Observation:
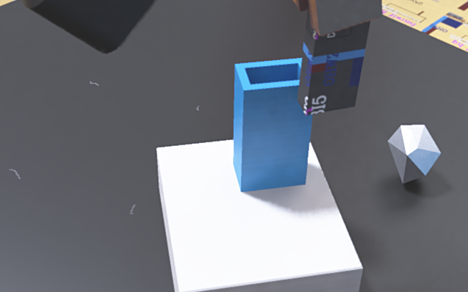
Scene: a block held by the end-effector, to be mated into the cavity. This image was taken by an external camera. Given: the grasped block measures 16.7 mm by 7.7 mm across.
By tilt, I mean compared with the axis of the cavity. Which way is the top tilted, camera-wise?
Toward the camera.

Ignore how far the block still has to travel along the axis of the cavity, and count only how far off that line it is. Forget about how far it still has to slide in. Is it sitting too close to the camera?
Yes

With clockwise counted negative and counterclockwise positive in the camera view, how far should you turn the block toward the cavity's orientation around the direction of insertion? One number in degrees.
-6.0°

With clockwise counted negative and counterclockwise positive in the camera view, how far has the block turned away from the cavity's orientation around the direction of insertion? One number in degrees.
+6.0°

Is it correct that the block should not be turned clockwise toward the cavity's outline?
No

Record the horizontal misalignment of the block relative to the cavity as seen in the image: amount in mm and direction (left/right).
18 mm right

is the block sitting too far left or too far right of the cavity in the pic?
too far right
